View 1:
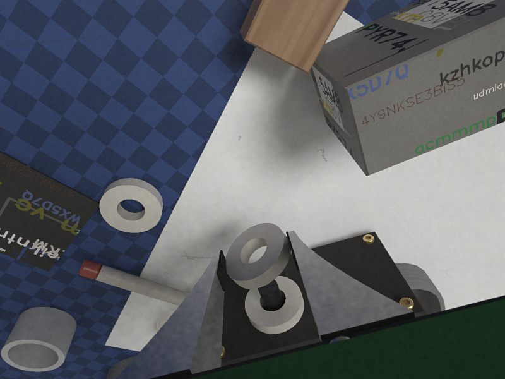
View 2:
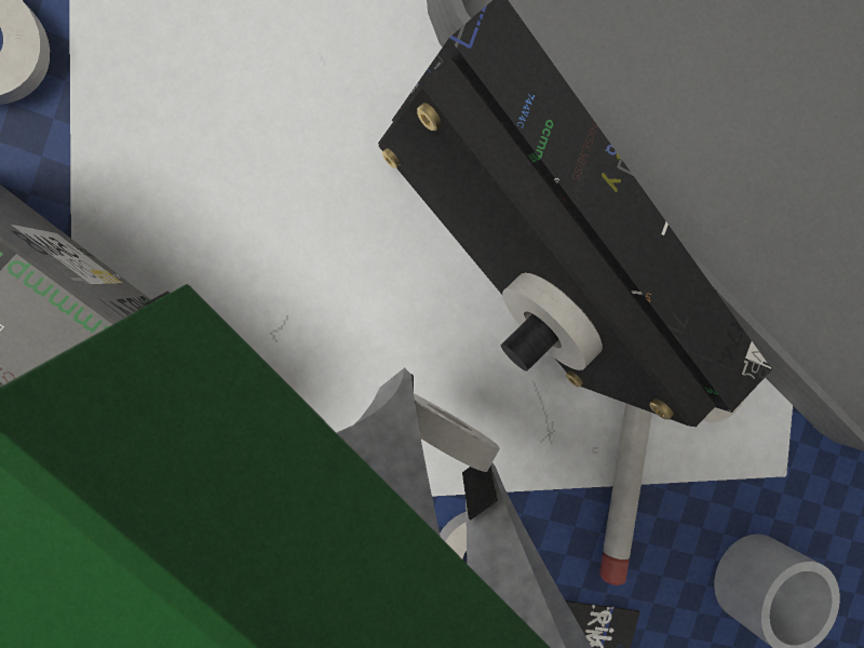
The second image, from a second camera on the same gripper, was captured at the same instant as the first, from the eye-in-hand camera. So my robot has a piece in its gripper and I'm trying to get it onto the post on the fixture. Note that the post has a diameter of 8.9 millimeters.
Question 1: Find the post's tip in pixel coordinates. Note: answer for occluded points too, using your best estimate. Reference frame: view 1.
[267, 286]
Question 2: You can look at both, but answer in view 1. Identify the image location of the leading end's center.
[261, 258]
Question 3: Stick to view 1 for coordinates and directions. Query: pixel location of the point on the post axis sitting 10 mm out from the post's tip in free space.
[261, 271]
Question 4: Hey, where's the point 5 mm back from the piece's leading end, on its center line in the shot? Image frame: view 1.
[254, 251]
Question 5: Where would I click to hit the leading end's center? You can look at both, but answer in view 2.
[449, 416]
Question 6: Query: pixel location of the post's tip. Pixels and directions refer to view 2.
[513, 357]
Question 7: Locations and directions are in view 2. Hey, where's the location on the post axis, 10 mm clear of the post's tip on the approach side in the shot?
[484, 386]
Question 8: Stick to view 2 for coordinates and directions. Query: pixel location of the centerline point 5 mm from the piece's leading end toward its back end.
[438, 436]
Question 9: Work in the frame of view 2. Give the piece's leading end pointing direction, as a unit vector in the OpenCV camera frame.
[0.50, -0.86, 0.05]
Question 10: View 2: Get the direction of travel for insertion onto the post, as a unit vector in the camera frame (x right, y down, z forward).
[0.72, -0.68, 0.12]
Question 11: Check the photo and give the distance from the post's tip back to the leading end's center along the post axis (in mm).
21.0 mm
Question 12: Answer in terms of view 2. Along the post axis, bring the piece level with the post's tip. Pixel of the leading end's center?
[514, 353]
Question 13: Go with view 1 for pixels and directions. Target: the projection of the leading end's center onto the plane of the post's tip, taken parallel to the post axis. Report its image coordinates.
[273, 291]
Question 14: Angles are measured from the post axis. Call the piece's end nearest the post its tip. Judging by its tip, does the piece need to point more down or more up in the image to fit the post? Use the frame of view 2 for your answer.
down
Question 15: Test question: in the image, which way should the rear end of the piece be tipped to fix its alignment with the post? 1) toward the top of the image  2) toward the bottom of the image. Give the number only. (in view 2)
1
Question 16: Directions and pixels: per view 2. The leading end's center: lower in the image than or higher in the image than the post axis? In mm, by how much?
higher, 0.7 mm
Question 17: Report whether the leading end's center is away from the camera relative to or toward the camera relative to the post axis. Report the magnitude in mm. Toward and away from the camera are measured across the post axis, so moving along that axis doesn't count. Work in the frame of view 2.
toward, 3.9 mm
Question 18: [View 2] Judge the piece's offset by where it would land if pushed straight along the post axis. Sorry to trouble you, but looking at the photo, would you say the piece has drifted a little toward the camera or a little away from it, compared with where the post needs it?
toward
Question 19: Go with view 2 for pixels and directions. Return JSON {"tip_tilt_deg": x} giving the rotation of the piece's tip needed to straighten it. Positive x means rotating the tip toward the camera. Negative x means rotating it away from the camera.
{"tip_tilt_deg": -6}
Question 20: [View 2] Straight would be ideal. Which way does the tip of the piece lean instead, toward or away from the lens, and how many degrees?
Toward the lens, 6°
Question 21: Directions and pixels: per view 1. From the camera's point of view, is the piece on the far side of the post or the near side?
The near side
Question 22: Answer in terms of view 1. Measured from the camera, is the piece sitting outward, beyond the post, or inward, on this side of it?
Inward
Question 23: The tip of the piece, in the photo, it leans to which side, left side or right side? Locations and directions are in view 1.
right
